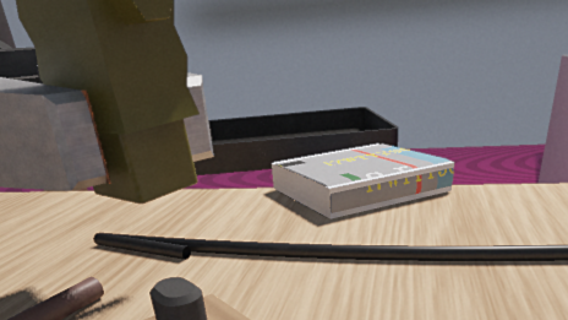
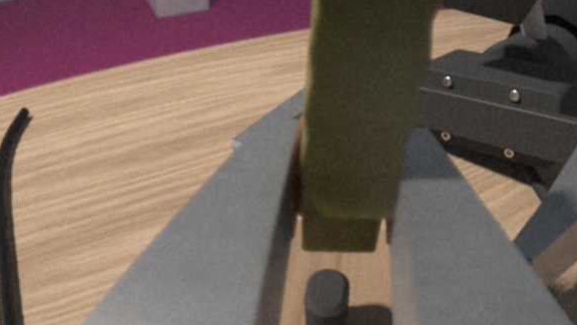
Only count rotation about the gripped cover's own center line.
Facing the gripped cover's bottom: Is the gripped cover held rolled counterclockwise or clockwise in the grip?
Clockwise
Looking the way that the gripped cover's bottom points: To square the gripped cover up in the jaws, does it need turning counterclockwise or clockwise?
Clockwise
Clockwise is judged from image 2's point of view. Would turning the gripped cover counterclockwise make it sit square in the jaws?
No
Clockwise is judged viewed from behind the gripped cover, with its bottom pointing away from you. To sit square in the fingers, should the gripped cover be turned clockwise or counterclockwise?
Clockwise
